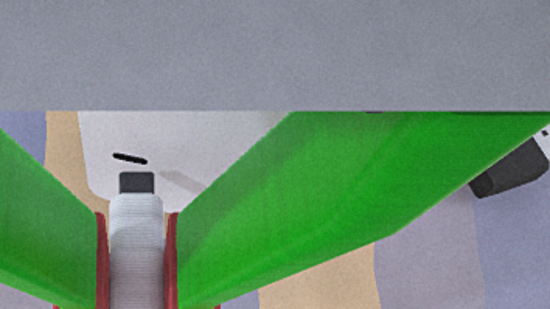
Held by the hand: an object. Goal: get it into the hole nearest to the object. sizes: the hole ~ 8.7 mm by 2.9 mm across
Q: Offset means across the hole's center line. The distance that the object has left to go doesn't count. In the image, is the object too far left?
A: No
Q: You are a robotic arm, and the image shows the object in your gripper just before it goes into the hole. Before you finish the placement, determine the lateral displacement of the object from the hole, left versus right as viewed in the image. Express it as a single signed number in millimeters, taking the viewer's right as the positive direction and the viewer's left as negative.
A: +2 mm
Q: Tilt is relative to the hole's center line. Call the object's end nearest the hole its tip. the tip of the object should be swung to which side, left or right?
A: right
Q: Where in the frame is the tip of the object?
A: [136, 173]
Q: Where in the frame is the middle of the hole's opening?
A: [130, 158]
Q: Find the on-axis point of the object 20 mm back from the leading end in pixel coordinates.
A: [136, 252]
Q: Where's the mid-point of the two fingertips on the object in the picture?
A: [136, 303]
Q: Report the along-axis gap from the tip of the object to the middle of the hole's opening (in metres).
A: 0.004
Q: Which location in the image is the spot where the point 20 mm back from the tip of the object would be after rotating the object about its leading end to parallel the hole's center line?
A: [116, 250]
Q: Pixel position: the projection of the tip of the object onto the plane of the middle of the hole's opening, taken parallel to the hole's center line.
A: [140, 157]
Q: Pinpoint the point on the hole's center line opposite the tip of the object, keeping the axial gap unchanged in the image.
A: [125, 174]
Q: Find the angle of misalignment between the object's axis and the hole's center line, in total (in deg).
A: 13
